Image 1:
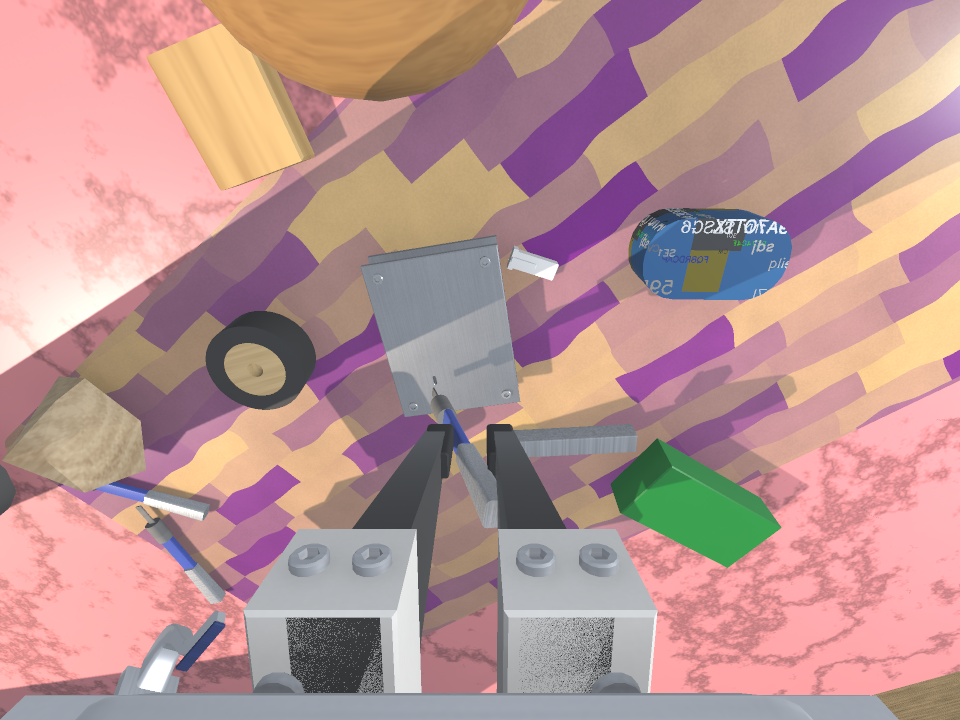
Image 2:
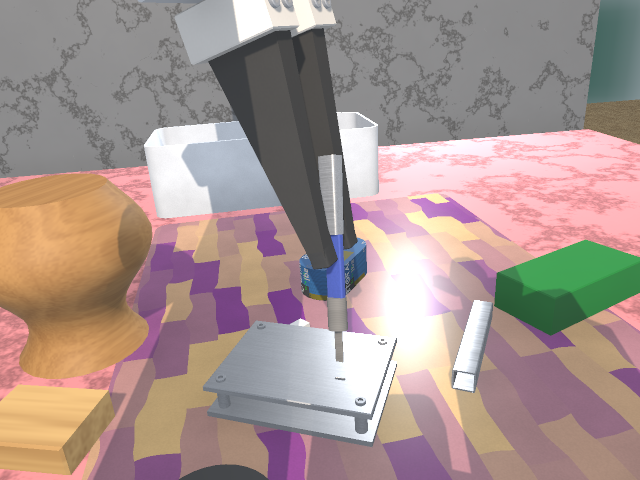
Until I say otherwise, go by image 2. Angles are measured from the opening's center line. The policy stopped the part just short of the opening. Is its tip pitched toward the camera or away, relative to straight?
Its tip is pitched toward the camera.

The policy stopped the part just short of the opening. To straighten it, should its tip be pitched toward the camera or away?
Its tip should be pitched away from the camera.
